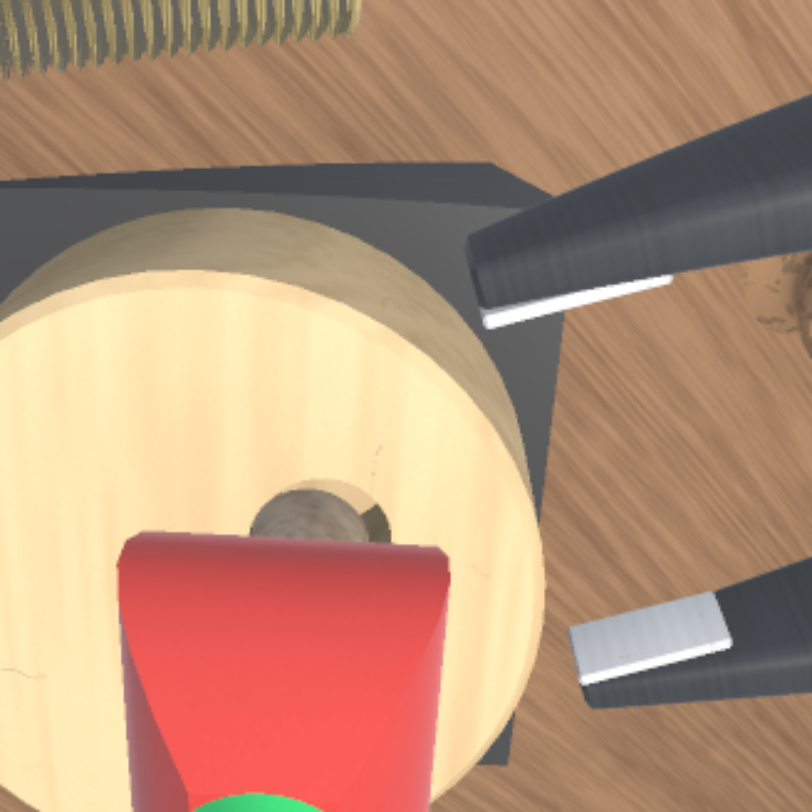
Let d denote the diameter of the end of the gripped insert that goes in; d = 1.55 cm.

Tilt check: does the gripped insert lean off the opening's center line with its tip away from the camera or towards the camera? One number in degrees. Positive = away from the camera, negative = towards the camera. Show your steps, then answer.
If it were straight, the gripped insert would be seen about 28° from end-on
It's seen about 28° from end-on
Its tail end leans 28 - 28 = 0°
=> 0
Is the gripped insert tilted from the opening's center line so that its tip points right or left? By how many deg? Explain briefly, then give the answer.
Tip at [309, 540]
50 mm back along its center line: [276, 780]
If it were straight, that would be at [276, 780]
The difference has a component of 0.0 px left
At about 10.27 px/mm, that's 0.0 / 10.27 = 0.0 mm
Its tail end leans asin(0.0 / 50) = 0° that way
=> 0°
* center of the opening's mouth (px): [323, 540]
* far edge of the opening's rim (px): [315, 598]
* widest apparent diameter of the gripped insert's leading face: 114 px
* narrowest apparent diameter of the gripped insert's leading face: 100 px
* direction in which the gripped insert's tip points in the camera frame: [-0.01, -0.53, 0.85]
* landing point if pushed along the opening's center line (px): [309, 537]
